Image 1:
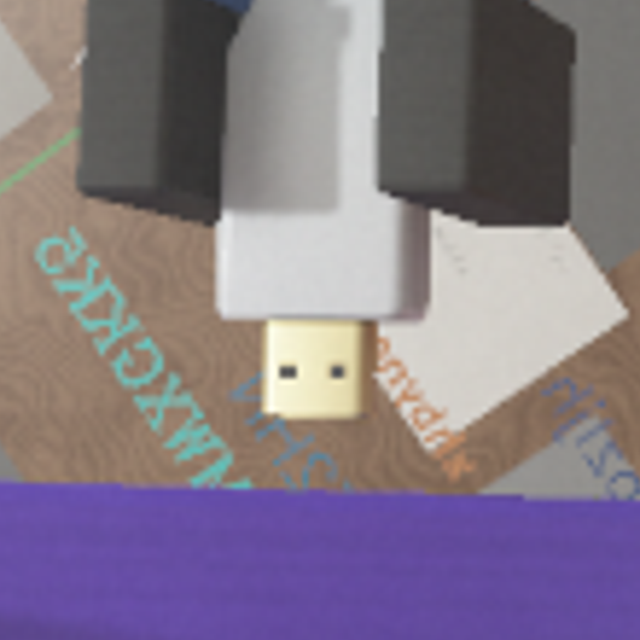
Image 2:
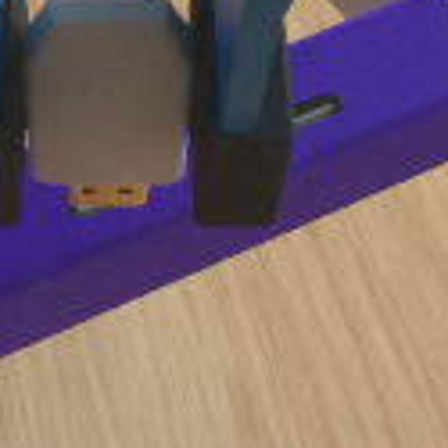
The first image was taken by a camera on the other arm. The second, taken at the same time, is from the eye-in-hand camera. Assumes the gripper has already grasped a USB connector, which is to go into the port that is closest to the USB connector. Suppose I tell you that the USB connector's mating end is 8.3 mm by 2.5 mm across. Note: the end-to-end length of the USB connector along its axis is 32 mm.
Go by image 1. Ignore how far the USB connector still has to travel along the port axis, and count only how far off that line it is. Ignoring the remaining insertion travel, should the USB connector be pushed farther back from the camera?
No.
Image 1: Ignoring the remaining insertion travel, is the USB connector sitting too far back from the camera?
Yes.
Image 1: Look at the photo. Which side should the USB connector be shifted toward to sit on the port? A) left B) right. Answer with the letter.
A
